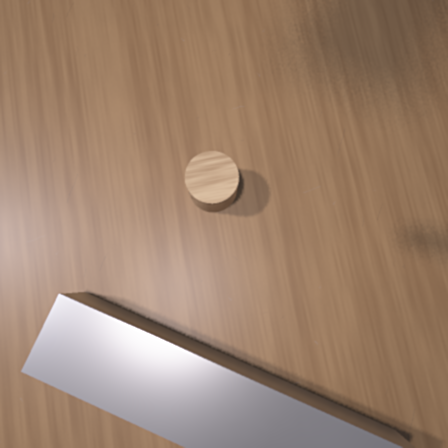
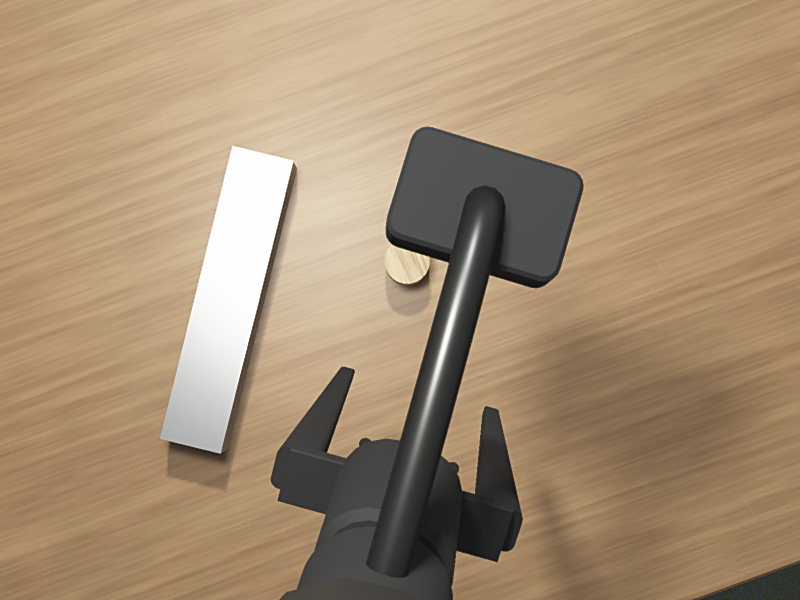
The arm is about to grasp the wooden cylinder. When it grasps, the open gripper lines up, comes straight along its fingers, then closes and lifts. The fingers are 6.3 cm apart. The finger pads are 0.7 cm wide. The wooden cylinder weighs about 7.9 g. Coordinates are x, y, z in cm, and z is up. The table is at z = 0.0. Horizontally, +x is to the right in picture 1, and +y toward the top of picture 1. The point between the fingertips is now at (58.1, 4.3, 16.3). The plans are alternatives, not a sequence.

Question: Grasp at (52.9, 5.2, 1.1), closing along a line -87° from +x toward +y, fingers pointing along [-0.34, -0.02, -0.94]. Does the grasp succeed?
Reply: No.

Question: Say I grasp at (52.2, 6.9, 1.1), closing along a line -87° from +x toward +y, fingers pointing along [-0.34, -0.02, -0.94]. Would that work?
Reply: No

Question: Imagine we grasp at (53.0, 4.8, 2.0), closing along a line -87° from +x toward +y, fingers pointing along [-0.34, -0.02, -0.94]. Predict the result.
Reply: The fingers miss it, and close on air.

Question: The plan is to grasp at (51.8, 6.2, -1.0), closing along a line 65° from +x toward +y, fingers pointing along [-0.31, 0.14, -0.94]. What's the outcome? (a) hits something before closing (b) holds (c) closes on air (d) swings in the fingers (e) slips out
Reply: a

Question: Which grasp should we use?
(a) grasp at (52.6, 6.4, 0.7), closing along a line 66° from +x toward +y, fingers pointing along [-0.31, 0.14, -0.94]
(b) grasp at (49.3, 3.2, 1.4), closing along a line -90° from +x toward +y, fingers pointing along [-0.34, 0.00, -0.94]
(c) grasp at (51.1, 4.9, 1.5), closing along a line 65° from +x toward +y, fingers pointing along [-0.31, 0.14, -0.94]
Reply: (c)
